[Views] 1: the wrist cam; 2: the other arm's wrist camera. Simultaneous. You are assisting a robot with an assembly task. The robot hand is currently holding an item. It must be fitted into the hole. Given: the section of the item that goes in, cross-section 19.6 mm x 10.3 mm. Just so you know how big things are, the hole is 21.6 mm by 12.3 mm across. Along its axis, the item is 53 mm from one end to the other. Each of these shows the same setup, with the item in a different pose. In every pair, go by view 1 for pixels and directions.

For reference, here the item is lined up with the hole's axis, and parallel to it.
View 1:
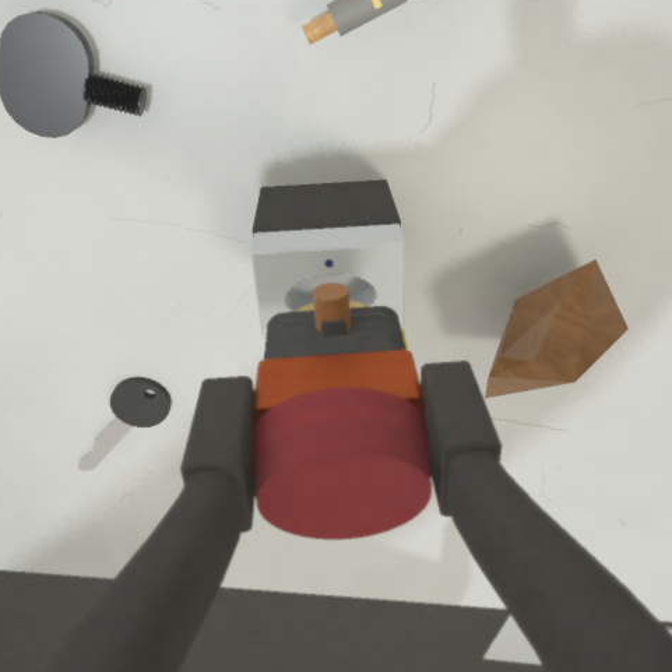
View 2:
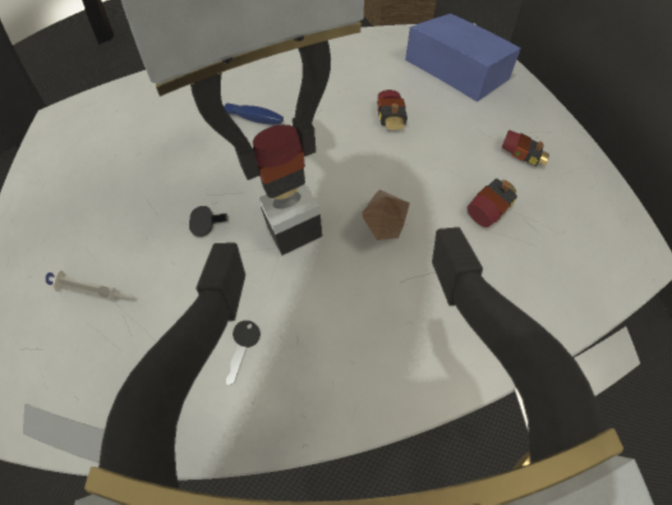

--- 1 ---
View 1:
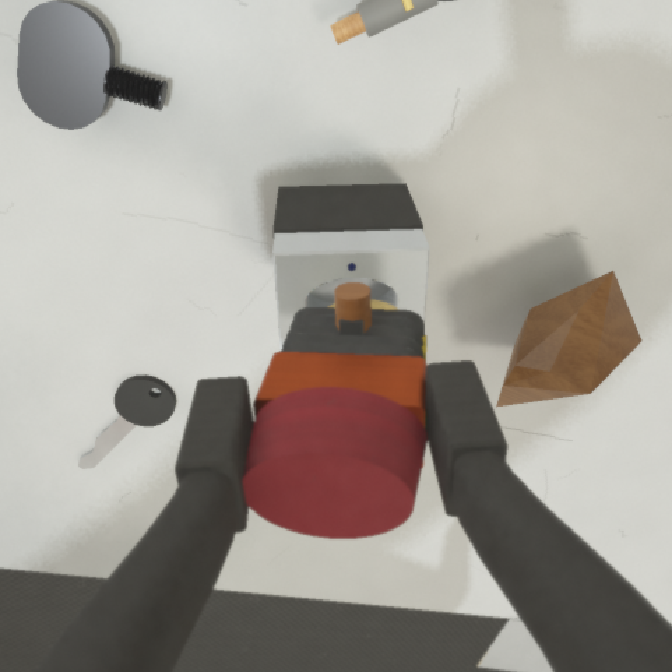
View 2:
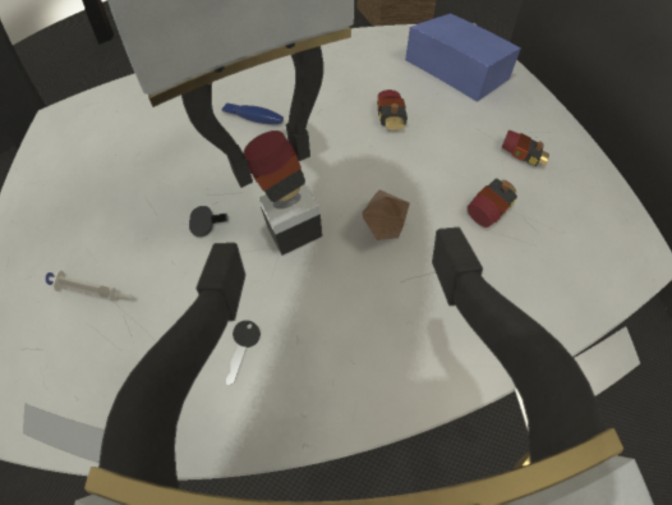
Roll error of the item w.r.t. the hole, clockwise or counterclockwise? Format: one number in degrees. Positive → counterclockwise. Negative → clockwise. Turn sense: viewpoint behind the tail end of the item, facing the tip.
2.0

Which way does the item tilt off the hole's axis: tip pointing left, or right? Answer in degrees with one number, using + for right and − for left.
10.5

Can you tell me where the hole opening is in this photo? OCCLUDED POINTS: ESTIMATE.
[352, 301]

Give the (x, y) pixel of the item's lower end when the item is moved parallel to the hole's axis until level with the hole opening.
[361, 301]
